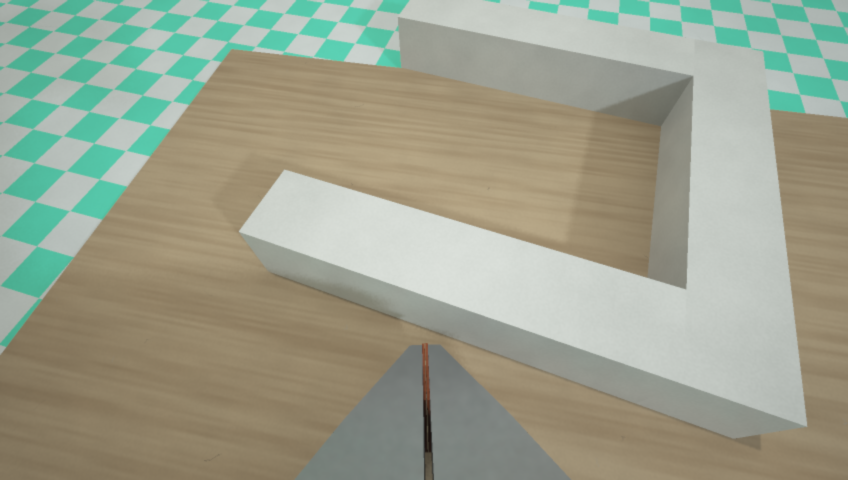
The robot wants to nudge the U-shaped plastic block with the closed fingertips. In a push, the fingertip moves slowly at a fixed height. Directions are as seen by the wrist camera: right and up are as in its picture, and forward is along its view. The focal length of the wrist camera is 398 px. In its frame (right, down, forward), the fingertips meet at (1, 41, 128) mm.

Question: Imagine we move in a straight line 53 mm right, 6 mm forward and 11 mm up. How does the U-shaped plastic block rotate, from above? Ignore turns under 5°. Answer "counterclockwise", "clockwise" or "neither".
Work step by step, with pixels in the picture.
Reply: The push goes from (425, 366) to (581, 329).
In the picture, it goes mostly right.
The center of mass is at (574, 163). Projected to the push's height, it's at (571, 170).
The push's line passes below the center of mass.
Pushing right, below the center of mass, turns it counterclockwise.
Answer: counterclockwise

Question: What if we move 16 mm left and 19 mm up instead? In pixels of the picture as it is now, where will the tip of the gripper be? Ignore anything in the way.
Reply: (376, 309)
